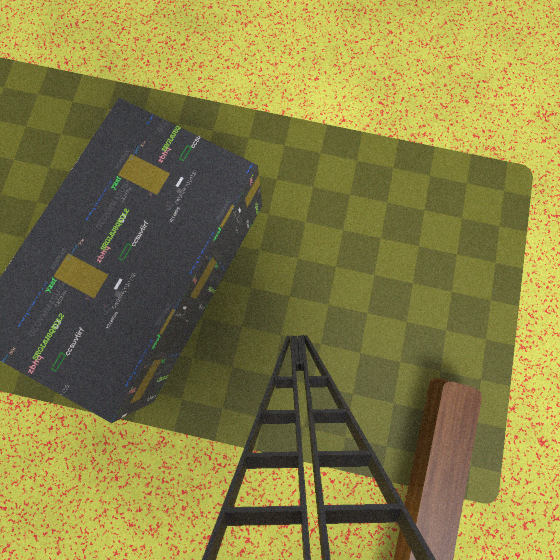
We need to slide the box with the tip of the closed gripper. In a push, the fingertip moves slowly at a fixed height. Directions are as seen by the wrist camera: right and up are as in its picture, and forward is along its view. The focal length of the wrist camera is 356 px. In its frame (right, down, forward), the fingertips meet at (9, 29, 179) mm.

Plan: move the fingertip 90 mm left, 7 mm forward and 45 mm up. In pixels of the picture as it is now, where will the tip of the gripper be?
(123, 249)

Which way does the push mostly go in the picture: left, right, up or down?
left

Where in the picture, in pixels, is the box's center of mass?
(137, 260)

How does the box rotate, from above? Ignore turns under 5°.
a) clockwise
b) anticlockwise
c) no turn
c

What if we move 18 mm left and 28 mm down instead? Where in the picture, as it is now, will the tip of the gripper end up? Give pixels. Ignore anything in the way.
(261, 393)
